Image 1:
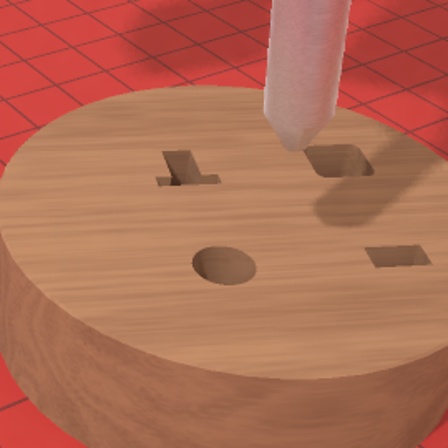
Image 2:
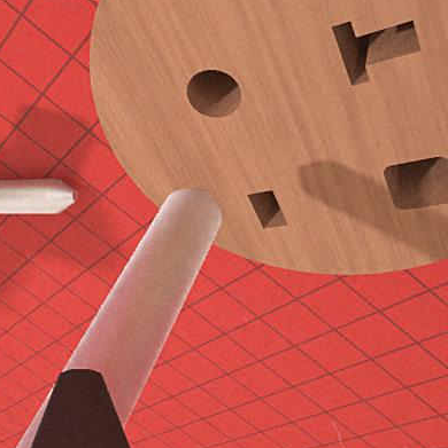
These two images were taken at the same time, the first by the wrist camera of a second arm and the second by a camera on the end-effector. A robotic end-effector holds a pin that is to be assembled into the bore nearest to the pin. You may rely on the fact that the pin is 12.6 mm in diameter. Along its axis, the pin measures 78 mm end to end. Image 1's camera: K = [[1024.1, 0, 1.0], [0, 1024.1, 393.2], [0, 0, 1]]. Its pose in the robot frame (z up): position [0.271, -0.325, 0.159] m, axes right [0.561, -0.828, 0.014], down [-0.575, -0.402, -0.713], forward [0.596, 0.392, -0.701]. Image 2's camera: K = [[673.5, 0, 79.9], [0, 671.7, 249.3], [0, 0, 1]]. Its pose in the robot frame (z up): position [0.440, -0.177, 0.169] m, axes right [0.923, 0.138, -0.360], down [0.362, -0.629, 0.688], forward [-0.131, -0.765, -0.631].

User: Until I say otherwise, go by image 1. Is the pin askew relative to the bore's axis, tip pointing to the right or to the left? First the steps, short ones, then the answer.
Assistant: Tip at [294, 145]
20 mm back along its center line: [306, 44]
If it were straight, that would be at [319, 43]
The difference has a component of 13.0 px to the left
At about 5.97 px/mm, that's 13.0 / 5.97 = 2.2 mm
Its back end leans asin(2.2 / 20) = 6° that way, so its tip points to the right
Final answer: Right
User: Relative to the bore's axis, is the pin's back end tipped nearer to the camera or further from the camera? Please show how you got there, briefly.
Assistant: If it were straight, the pin would be seen about 61° from end-on
It's seen about 58° from end-on
Its back end leans 61 - 58 = 3° nearer to the camera, so its tip points further from the camera
Final answer: Nearer
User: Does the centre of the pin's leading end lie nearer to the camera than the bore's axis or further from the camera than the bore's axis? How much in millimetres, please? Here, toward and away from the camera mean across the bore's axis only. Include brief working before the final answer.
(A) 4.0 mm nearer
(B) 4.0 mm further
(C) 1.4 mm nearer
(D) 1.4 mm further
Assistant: Image 1: tip at [294, 145], bore at [224, 265]
Image 2: tip at [202, 194], bore at [213, 94]
Let g be the gap along the axis, d the offset away from image 1's camera, and s the offset to the right in image 1
s ≈ 8.1 mm
In image 1 it looks 23.8 mm out along the axis: 0.81 g + 0.59 d - 0.01 s = 23.8
In image 2 it looks 6.5 mm across the axis (right is positive): 0.94 d + 0.34 s = 6.5
Solving: g = 26.6 mm, d = 4.0 mm
Final answer: B
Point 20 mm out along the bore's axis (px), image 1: [241, 180]
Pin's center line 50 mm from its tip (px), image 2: [114, 358]
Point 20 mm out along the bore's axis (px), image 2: [191, 144]
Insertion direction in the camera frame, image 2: [0.36, -0.69, 0.63]
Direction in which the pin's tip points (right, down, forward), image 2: [0.42, -0.60, 0.69]
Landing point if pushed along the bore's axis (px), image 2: [229, 124]
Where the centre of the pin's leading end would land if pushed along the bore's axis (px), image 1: [266, 261]
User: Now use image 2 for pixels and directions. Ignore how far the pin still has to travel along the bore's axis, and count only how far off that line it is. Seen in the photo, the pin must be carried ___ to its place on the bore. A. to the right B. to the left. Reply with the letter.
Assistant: B
